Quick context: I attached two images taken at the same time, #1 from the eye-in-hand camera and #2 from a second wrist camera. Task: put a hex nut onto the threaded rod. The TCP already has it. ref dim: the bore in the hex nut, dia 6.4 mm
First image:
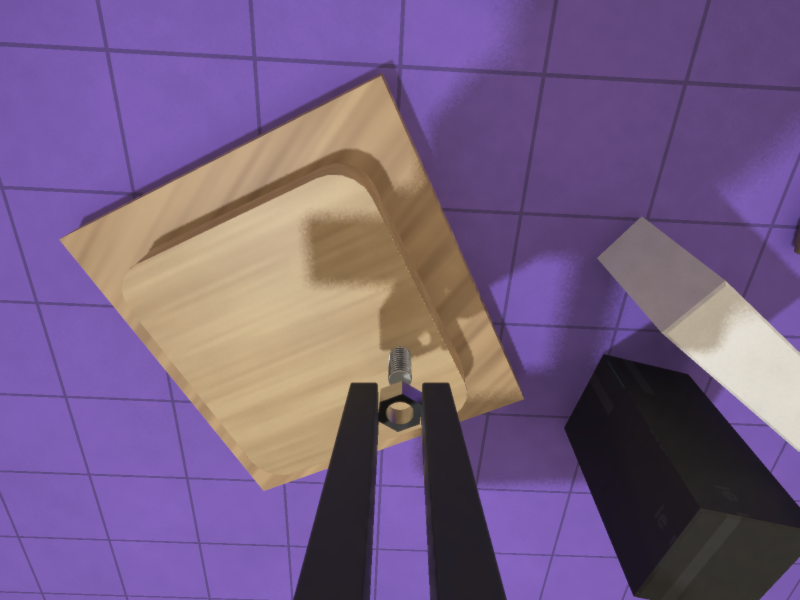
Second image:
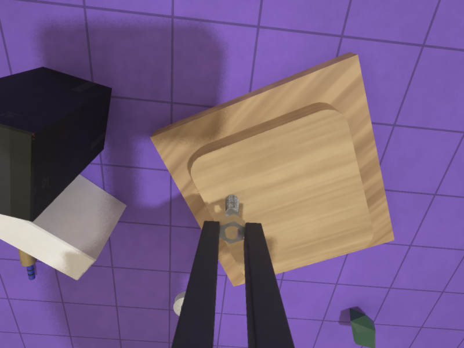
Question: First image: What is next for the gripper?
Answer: It's lined up and straight, so push it straight on.
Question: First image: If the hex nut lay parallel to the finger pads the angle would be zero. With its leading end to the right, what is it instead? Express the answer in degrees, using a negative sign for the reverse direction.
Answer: 0
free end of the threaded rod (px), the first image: [400, 380]
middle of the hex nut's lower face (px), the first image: [400, 399]
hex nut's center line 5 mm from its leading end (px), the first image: [399, 413]
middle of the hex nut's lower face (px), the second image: [232, 224]
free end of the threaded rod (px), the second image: [232, 214]
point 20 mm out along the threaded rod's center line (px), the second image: [232, 245]
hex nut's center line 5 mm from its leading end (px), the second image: [232, 232]
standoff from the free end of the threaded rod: 7.4 mm
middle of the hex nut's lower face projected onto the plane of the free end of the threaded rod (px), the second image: [232, 214]
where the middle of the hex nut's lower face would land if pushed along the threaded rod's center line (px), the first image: [400, 380]
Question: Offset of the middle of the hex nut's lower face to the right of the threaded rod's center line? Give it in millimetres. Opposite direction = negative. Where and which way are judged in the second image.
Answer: 0.0
